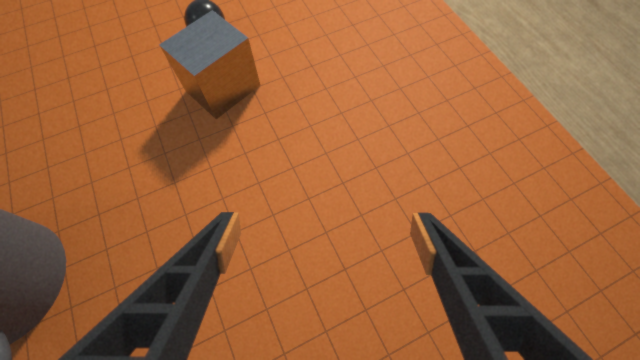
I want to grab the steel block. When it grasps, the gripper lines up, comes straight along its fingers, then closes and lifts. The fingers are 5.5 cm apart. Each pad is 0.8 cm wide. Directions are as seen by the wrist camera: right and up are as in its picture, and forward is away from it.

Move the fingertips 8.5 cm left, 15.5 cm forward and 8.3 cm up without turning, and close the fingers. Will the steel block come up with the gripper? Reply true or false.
false

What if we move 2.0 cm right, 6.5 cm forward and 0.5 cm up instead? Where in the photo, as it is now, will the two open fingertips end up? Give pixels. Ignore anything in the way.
(308, 197) and (415, 197)

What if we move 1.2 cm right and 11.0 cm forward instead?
(298, 201) and (383, 201)
